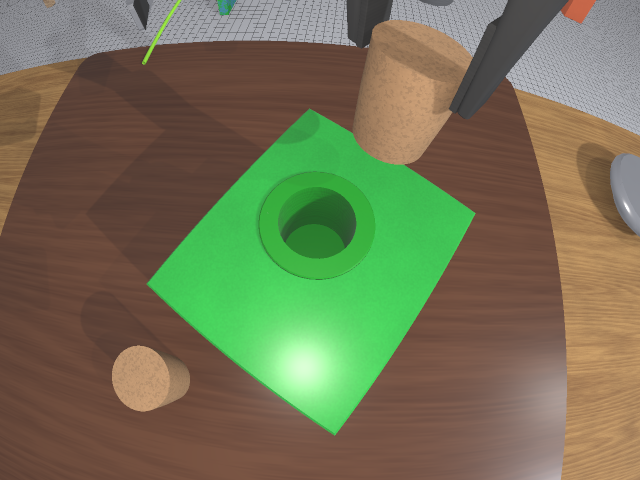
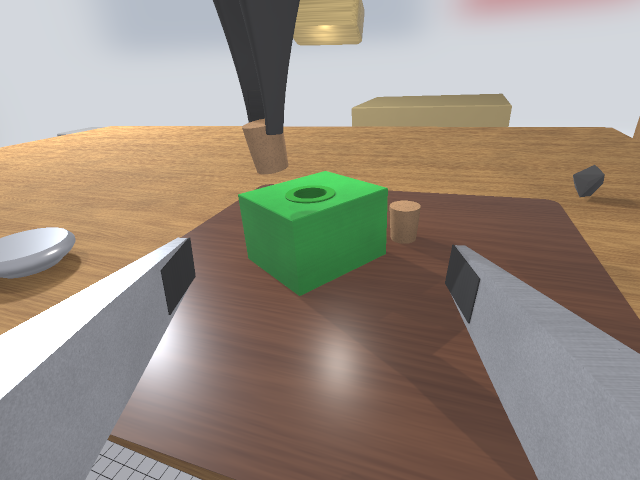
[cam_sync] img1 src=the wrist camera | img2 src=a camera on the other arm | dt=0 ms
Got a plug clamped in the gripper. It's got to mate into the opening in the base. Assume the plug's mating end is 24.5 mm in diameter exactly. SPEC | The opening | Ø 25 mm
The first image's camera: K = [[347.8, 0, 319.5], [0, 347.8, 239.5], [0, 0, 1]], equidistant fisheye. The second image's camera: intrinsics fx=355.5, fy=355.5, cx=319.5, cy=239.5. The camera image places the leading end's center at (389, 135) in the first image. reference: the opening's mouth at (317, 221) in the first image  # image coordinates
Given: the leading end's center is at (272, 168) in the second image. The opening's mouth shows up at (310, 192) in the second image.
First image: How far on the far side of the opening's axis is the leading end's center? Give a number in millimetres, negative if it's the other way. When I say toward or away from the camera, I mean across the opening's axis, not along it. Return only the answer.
+22.0

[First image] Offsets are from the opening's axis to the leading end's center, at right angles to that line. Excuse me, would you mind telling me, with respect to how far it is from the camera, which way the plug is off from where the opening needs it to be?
Too far from the camera

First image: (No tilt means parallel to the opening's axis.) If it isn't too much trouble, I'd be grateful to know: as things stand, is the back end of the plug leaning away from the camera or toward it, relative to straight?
Away

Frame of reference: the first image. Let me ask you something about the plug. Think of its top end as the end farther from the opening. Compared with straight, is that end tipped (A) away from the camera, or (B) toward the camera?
A
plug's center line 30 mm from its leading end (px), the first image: (425, 50)
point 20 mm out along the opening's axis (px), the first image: (320, 190)
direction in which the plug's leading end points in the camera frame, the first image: [-0.14, 0.44, 0.89]
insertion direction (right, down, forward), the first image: [-0.04, 0.36, 0.93]
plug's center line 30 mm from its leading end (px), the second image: (261, 124)
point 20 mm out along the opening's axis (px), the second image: (308, 166)
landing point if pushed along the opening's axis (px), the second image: (276, 199)
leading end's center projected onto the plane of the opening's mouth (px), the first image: (375, 175)

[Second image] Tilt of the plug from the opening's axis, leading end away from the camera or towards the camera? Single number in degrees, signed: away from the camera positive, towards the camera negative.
+3.1

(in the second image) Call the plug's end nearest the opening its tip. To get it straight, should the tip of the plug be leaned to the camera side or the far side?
Lean it 3.1° to the camera side.
